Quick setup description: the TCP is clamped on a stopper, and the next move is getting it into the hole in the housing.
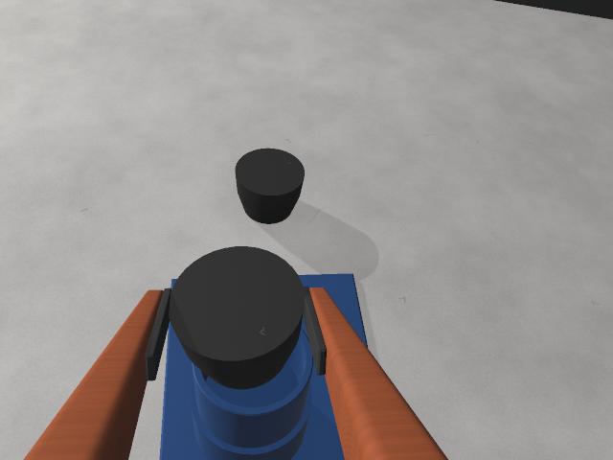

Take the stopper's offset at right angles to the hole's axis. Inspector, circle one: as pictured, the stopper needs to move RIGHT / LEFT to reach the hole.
Right
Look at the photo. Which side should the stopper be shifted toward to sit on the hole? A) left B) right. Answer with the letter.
B
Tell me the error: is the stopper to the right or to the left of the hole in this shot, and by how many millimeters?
To the left, 3 millimeters
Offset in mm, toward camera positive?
5 mm
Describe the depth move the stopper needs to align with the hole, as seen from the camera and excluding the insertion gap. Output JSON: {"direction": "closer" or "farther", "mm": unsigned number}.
{"direction": "farther", "mm": 5}
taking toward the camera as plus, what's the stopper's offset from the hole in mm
+5 mm
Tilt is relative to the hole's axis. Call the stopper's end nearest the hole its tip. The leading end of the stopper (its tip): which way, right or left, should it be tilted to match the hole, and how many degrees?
Left, 5°
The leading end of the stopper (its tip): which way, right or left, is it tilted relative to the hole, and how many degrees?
Right, 5°
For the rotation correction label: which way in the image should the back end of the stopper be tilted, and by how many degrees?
Right, 5°
